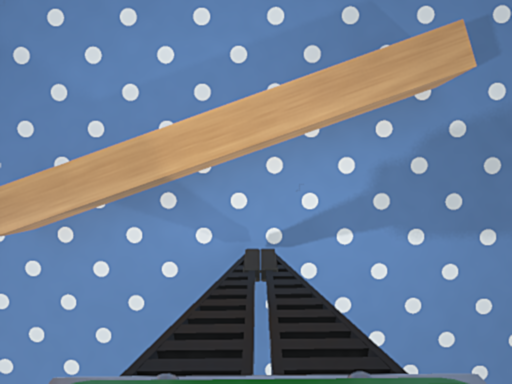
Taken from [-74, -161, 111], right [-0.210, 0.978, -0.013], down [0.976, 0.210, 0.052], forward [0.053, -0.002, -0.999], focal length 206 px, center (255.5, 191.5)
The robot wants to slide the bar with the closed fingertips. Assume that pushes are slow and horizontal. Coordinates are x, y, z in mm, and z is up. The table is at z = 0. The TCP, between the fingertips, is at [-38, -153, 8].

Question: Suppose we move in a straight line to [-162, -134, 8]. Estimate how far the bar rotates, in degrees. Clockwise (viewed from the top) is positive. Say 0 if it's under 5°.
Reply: -20

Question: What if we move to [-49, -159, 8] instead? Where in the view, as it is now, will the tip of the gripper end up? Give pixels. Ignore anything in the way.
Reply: [253, 231]

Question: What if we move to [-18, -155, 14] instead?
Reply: [247, 296]

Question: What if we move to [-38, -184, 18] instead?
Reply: [194, 247]

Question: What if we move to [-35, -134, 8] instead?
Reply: [294, 267]
